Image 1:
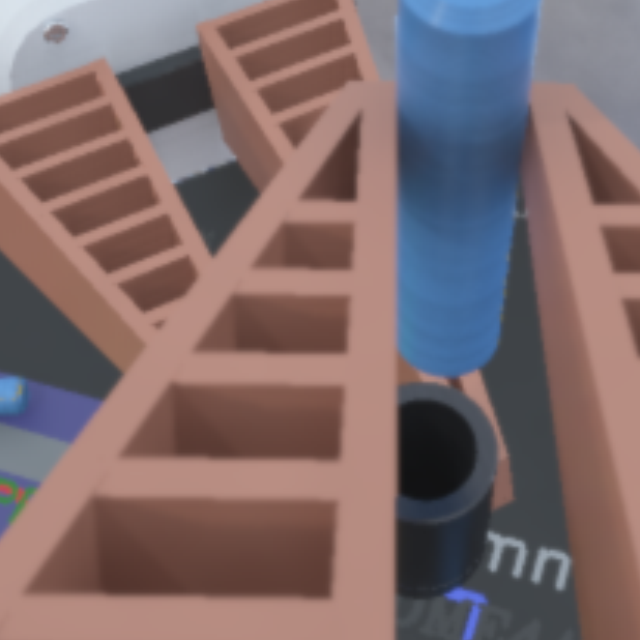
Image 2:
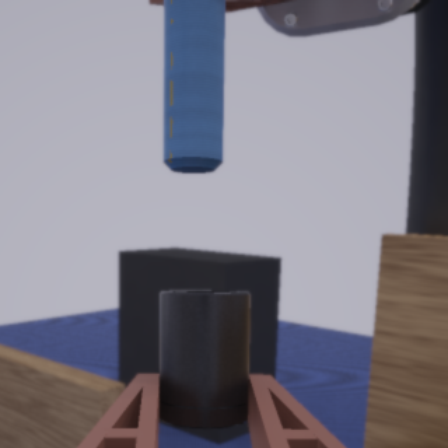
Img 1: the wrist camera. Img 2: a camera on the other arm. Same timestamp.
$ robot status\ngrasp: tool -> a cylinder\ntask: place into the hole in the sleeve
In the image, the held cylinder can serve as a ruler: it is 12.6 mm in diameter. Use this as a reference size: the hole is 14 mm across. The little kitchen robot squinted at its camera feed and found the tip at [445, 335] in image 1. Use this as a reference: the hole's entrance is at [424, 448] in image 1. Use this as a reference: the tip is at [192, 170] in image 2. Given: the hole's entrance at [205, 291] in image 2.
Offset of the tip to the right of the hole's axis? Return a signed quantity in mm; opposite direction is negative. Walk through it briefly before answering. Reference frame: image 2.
Tip at [192, 170], hole at [205, 291]
Gap along the axis ≈ 25.3 mm
Pushed straight in, it lands at [191, 291]
Its miss has a component of 13.5 px left
Scale that way ≈ 4.68 px/mm
Offset = 13.5 / 4.68 = 2.9 mm
Answer: -2.9
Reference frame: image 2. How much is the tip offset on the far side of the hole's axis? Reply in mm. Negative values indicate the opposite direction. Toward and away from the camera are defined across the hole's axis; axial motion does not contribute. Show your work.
Image 2: tip at [192, 170], hole at [205, 291]
Image 1: tip at [445, 335], hole at [424, 448]
Let g be the gap along the axis, d the offset away from image 2's camera, and s the offset to the right in image 2
s ≈ -2.9 mm
In image 2 it looks 25.3 mm out along the axis: 1.0 g + 0.02 d = 25.3
In image 1 it looks 13.0 mm out along the axis: 0.41 g - 0.8 d - 0.43 s = 13.0
Solving: g = 25.3 mm, d = -1.7 mm
Answer: -1.7
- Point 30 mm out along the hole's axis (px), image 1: [430, 336]
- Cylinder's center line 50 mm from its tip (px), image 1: [464, 70]
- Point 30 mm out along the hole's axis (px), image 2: [206, 149]
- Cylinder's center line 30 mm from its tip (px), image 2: [194, 20]
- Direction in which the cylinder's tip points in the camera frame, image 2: [-0.01, 1.00, 0.09]
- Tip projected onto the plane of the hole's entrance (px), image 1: [438, 429]
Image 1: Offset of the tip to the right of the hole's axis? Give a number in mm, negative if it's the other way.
1.8
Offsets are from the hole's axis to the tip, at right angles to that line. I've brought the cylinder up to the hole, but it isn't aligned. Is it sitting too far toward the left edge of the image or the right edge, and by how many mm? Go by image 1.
The right edge, 1.8 mm
